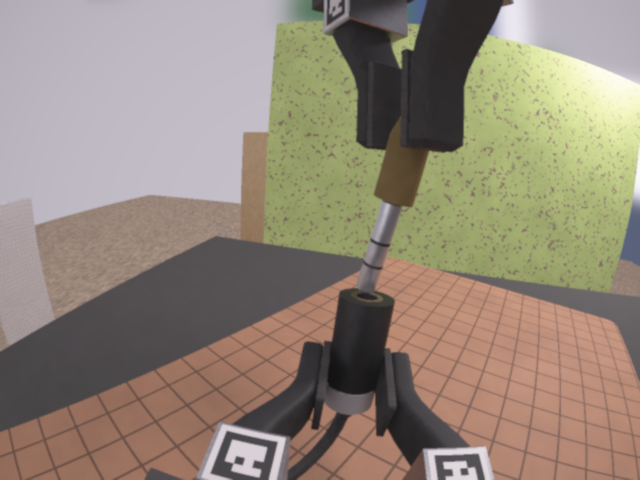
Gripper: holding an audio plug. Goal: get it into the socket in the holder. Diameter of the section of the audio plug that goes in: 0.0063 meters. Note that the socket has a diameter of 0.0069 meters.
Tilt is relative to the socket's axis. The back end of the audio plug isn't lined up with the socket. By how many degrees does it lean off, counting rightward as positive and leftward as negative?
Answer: +9°
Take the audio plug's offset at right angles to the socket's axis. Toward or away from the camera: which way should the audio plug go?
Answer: Toward the camera
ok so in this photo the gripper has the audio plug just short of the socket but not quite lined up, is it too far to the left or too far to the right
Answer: too far to the left
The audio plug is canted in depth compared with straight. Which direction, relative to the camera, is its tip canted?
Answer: Away from the camera
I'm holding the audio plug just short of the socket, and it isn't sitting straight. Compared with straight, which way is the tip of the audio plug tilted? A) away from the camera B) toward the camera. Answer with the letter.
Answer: A
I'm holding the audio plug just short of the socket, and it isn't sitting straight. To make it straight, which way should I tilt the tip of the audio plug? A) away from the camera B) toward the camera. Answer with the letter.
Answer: B
